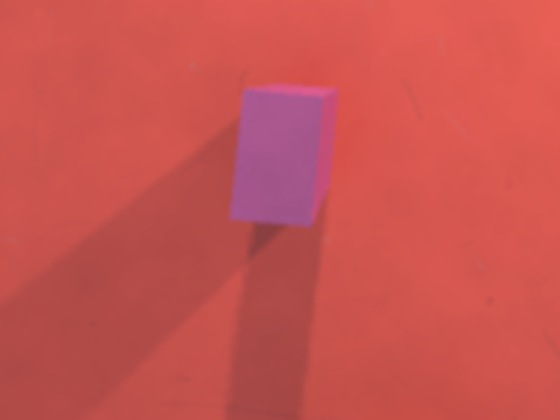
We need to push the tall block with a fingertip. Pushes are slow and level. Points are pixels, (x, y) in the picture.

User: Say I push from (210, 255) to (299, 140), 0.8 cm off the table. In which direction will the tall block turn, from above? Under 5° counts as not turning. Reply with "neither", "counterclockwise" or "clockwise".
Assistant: neither
